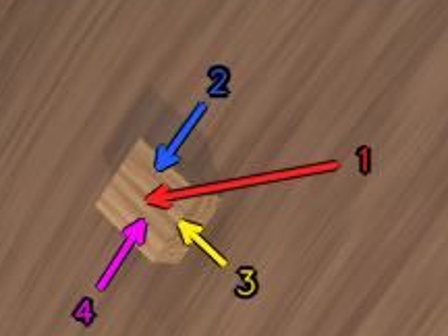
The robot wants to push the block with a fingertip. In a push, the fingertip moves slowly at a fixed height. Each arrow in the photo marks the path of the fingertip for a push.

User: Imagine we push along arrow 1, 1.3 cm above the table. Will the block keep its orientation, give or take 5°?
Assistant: No.
